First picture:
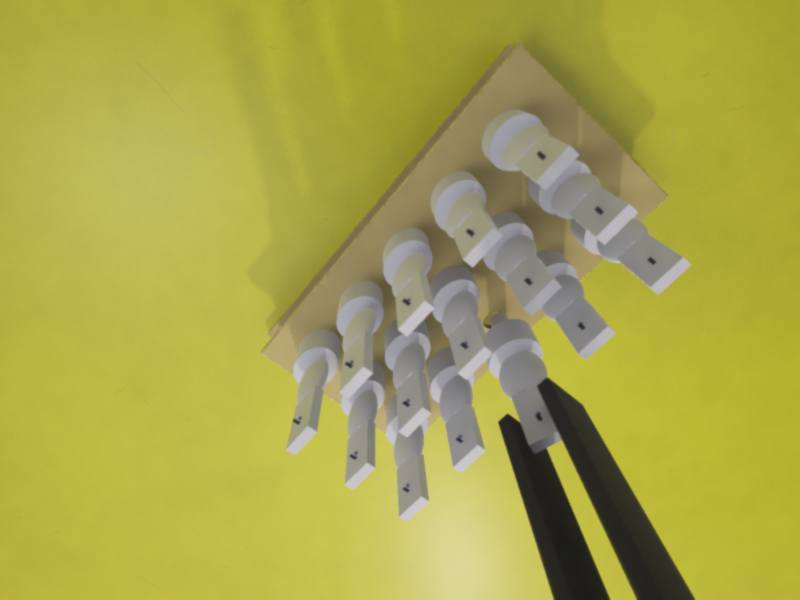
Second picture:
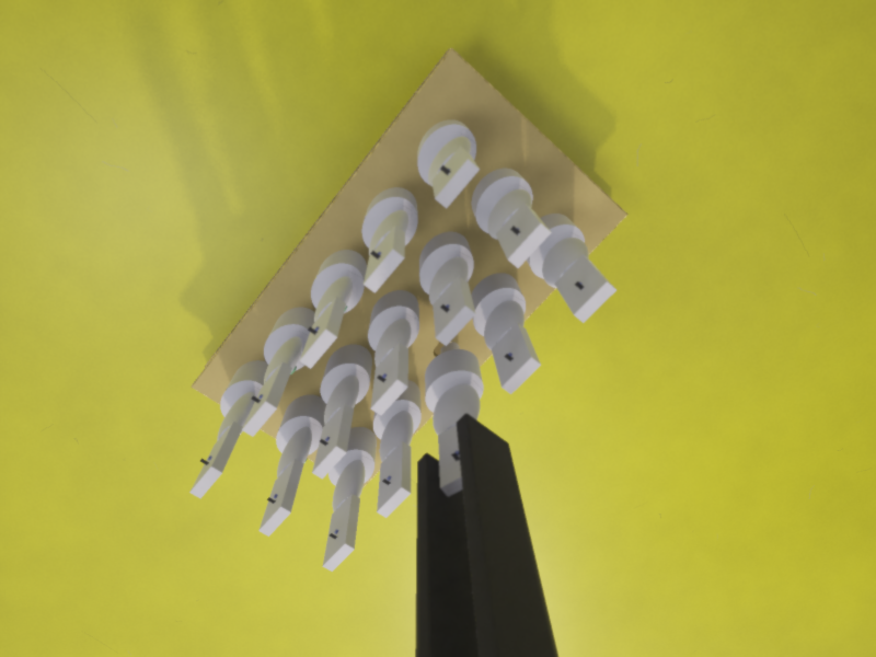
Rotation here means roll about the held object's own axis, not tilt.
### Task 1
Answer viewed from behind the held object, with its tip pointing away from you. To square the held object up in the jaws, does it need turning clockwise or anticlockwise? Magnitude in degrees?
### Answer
17° anticlockwise

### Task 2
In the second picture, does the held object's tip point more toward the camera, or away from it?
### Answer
Away
